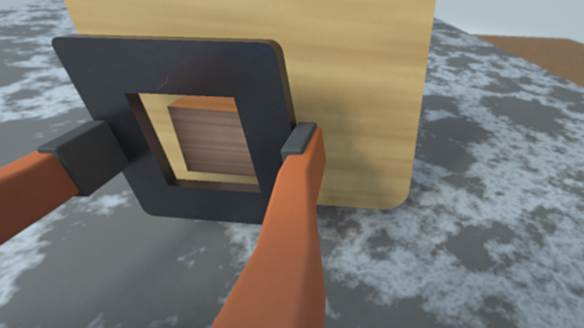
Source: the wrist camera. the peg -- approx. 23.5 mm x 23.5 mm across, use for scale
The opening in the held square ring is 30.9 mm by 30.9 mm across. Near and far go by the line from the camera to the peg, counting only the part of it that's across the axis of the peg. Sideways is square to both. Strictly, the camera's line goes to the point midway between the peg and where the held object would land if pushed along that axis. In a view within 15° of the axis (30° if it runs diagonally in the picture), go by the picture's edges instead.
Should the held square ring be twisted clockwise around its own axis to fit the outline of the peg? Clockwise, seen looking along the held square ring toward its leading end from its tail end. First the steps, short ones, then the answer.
Across its leading end, its midline runs from (168, 36) to (233, 214)
Matched to the peg, that would run from (178, 36) to (225, 213)
So it's rolled about 5° anticlockwise
So: Yes
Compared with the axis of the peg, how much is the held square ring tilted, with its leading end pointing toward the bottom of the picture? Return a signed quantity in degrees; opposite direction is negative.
4
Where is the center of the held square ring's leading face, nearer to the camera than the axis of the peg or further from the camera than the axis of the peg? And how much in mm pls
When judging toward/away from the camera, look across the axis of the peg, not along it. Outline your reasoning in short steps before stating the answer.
Leading end at (206, 139), peg at (215, 144)
Gap along the axis ≈ 4.5 mm
Pushed straight on, it lands at (213, 132)
Its miss has a component of 7.7 px nearer to the camera
Scale that way ≈ 2.54 px/mm
Offset = 7.7 / 2.54 = 3.0 mm
So: Nearer, 3.0 mm
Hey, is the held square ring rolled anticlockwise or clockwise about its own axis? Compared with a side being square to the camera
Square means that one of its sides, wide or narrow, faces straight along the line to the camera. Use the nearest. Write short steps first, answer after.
Across its leading end, its midline runs from (168, 36) to (233, 214)
Square to the camera, that would run from (117, 55) to (275, 206)
So it's rolled about 34° clockwise
So: Clockwise
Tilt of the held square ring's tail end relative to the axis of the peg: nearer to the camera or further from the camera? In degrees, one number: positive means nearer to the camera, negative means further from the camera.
-4
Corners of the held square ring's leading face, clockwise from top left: (62, 33), (281, 39), (315, 220), (155, 207)
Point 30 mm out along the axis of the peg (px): (152, 206)
